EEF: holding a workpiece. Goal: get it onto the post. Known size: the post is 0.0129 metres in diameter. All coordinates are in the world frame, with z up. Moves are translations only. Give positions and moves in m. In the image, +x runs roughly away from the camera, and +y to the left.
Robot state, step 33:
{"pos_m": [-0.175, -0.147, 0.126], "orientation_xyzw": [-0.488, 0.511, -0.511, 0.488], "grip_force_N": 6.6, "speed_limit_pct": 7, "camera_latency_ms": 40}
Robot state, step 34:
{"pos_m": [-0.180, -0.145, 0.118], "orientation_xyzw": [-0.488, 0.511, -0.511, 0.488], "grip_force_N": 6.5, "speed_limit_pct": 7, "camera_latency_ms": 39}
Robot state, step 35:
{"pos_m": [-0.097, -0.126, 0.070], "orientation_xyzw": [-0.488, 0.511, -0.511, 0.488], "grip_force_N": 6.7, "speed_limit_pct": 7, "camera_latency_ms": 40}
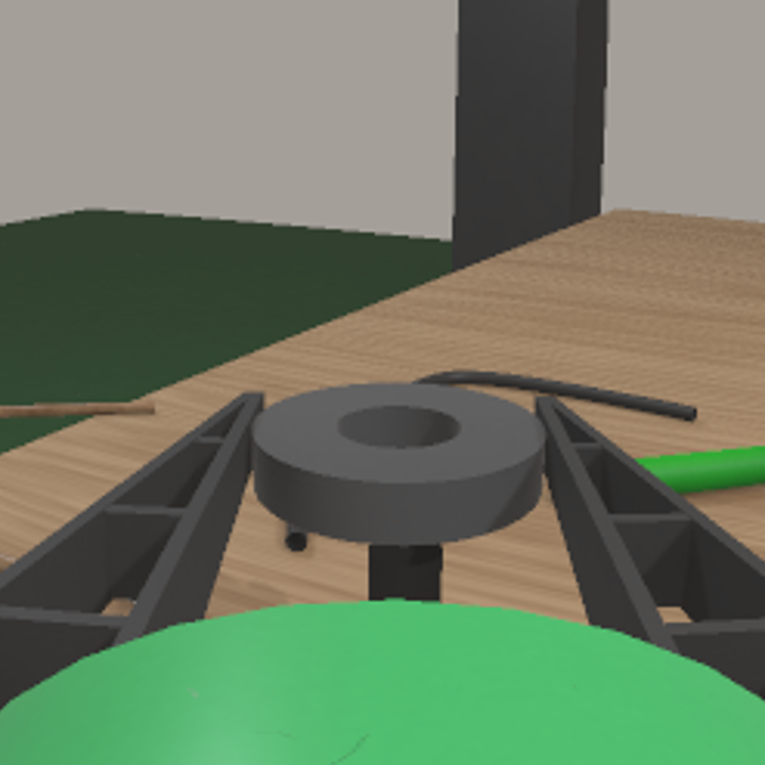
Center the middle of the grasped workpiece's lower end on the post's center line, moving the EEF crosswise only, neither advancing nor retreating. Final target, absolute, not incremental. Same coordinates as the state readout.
[-0.097, -0.127, 0.070]
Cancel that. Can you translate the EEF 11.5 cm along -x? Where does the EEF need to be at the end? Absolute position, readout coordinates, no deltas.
[-0.212, -0.126, 0.070]
